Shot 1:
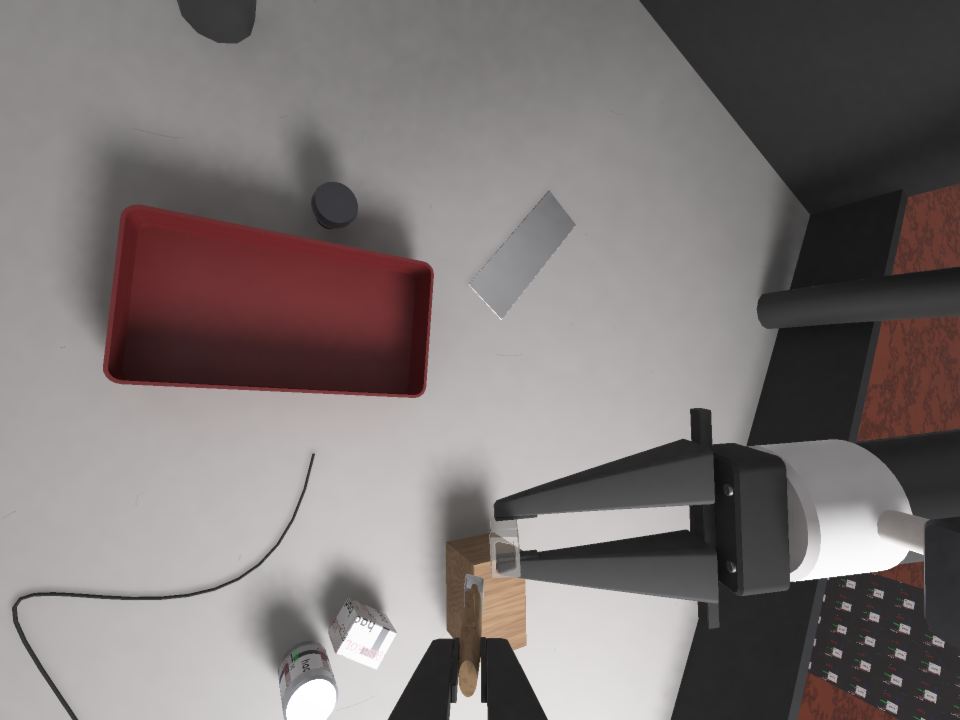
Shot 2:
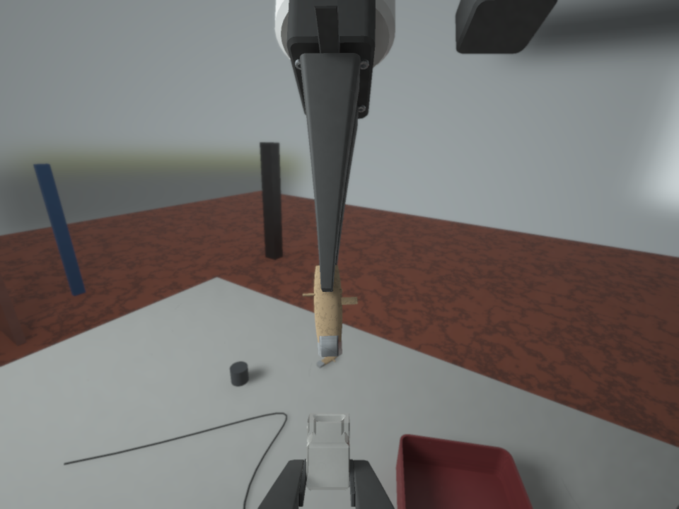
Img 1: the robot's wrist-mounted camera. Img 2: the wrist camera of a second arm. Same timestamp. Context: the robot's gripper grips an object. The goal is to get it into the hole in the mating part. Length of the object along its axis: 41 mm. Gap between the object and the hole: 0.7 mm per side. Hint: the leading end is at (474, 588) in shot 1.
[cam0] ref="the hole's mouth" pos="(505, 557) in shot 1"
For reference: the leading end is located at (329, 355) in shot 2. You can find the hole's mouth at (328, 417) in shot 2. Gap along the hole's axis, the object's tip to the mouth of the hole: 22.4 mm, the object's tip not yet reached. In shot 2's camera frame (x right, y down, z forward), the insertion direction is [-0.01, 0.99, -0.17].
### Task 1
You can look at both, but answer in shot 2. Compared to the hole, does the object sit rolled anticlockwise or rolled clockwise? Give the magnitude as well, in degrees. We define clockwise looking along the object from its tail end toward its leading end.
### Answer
Clockwise, 3°

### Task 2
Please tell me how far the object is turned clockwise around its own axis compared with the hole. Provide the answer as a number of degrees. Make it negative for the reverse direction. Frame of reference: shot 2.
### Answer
3

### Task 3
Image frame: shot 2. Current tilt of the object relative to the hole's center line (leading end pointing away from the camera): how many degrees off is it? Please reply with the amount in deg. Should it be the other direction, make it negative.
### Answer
0

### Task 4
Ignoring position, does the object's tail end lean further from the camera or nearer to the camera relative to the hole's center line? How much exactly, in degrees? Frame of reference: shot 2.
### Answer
0°

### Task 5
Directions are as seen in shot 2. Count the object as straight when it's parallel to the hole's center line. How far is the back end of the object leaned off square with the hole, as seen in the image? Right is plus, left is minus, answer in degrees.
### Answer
-3°

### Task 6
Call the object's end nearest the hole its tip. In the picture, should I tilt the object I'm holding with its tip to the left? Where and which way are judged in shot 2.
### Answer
Yes

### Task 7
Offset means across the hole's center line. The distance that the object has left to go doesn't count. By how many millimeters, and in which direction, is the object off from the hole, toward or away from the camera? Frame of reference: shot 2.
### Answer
11 mm away from the camera
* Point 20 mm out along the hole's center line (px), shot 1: (506, 583)
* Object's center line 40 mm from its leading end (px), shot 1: (467, 676)
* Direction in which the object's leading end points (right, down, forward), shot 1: [0.03, -0.07, 1.00]
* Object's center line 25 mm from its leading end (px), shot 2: (328, 299)
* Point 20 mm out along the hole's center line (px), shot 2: (329, 365)
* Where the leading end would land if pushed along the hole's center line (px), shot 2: (329, 409)
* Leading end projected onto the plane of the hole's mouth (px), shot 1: (477, 558)
